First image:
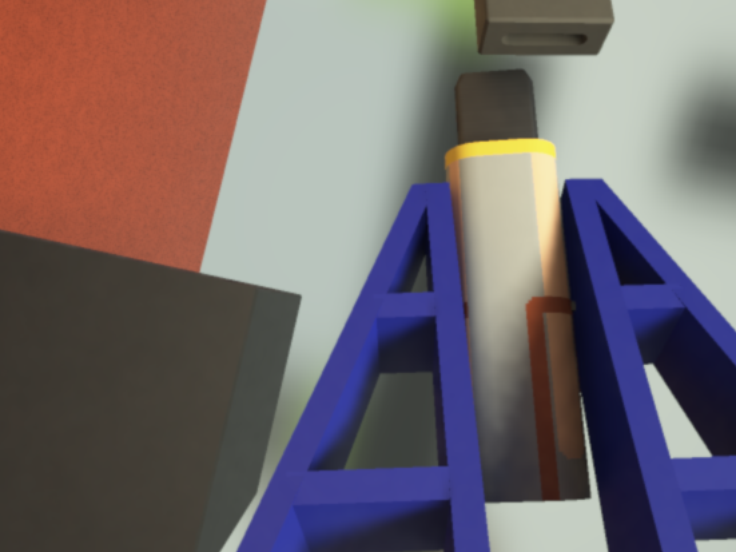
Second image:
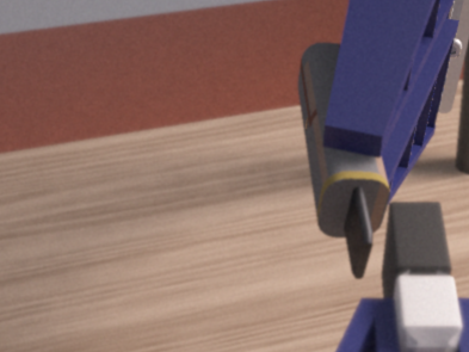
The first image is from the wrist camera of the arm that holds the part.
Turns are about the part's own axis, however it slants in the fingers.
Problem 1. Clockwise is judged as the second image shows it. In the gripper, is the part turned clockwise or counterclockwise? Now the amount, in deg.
Clockwise, 6°
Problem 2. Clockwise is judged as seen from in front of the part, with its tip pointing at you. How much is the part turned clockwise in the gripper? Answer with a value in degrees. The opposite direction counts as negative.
6
